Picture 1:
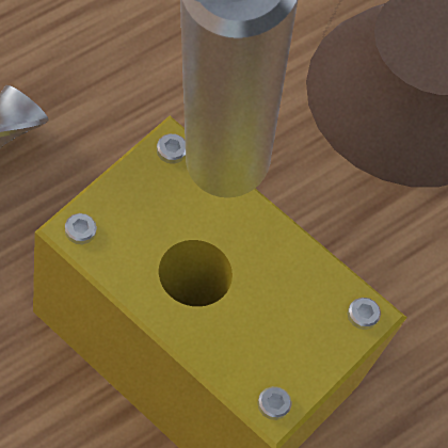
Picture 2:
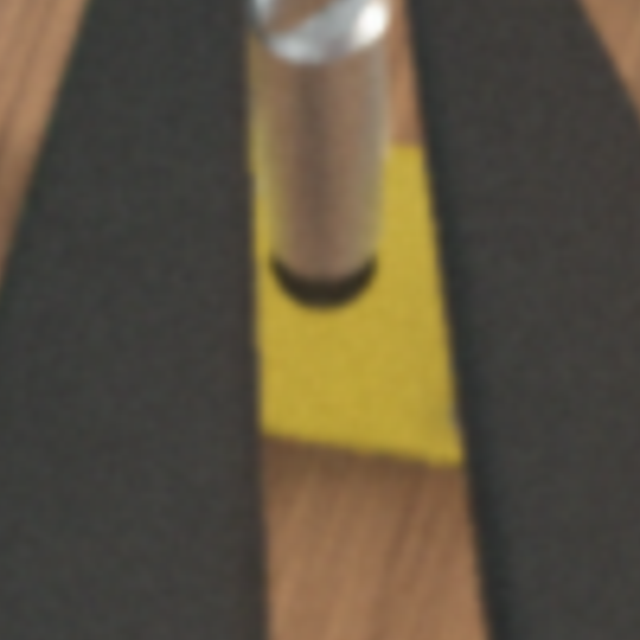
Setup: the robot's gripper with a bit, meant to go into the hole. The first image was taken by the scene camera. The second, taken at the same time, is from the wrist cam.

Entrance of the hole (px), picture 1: (195, 272)
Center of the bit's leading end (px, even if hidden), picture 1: (227, 159)
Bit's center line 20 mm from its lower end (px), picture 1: (231, 106)
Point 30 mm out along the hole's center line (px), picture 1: (222, 181)
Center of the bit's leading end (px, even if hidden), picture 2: (323, 225)
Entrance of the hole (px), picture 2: (323, 255)
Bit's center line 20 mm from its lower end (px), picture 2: (320, 148)
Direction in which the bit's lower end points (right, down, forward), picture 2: [0.06, 0.53, 0.85]
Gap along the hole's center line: 35.7 mm
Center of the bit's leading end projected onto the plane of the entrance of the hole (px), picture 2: (325, 255)
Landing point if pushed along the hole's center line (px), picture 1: (194, 272)

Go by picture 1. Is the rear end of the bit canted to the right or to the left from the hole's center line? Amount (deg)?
4 degrees left

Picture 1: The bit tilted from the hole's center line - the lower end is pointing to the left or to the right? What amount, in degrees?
4 degrees right

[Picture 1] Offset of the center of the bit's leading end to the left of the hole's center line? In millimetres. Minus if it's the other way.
0.2

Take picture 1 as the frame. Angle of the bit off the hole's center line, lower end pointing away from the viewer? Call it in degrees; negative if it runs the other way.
14

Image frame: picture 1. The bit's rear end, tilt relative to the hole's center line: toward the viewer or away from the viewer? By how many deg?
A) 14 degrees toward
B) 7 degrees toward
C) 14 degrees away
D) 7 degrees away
A
